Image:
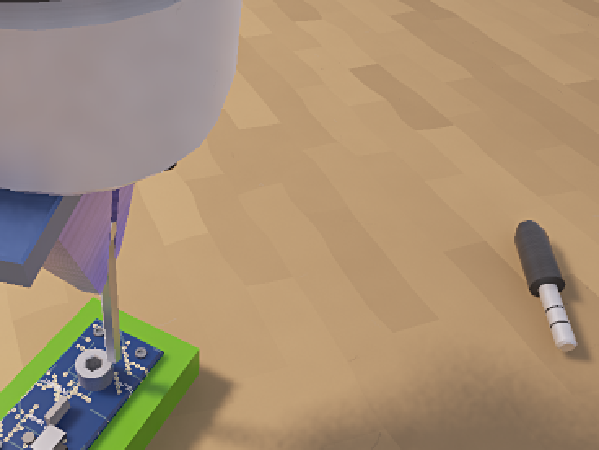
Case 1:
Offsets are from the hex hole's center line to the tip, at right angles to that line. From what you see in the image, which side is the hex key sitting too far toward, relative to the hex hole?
The right
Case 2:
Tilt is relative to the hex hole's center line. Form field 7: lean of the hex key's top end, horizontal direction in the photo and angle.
Right, 3°
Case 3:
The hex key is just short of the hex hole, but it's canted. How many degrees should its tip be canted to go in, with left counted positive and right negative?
-3°
